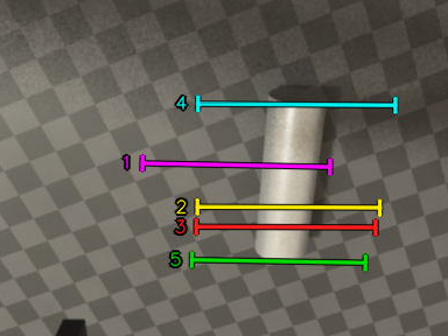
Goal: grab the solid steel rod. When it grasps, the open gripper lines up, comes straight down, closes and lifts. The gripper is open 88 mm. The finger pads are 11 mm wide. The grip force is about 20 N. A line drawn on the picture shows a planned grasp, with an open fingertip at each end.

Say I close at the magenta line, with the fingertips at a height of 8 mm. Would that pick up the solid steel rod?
Yes.
